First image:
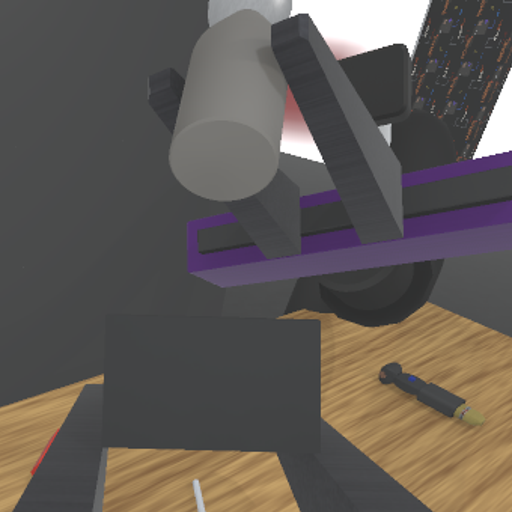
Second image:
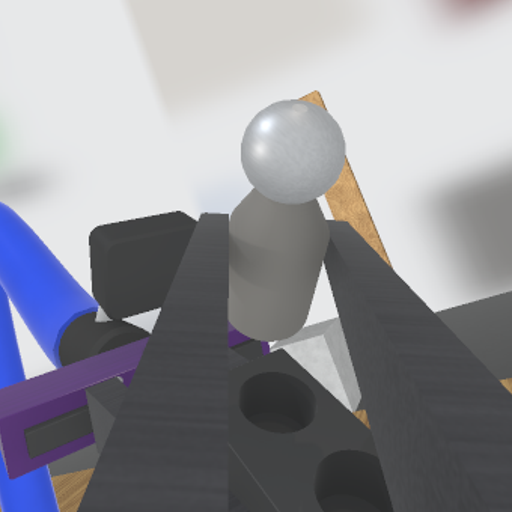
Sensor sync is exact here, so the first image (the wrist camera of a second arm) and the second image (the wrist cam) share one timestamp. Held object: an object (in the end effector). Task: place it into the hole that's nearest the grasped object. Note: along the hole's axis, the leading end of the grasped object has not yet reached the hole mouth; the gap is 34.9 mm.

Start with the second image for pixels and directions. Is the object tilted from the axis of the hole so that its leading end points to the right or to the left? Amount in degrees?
left, 4°
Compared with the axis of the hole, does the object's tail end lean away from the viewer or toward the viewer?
toward
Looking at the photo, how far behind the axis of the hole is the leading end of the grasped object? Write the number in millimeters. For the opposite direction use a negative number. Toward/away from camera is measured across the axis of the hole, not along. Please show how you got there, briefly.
The second image: leading end at (265, 304), hole at (277, 400)
The first image: leading end at (222, 164), hole at (188, 331)
Let g be the gap along the axis, d the offset away from the second image's camera, and s the offset to the right in the second image
s ≈ -5.6 mm
In the second image it looks 22.7 mm out along the axis: 0.71 g + 0.7 d + 0.02 s = 22.7
In the first image it looks 34.6 mm out along the axis: 0.99 g + 0.12 d - 0.08 s = 34.6
Solving: g = 34.8 mm, d = -2.7 mm
Final answer: -2.7
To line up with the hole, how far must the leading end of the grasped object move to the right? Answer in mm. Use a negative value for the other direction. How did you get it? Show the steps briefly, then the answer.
Leading end at (265, 304), hole at (277, 400)
Gap along the axis ≈ 34.9 mm
Pushed straight in, it lands at (257, 405)
Its miss has a component of 19.5 px to the left
Scale that way ≈ 3.47 px/mm
Offset = 19.5 / 3.47 = 5.6 mm
Final answer: 5.6
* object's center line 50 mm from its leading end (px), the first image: (249, 9)
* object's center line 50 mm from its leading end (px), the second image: (292, 154)
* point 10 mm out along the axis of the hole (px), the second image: (280, 373)
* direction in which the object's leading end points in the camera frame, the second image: [-0.05, 0.75, 0.66]
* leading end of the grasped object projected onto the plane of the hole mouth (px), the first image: (219, 330)
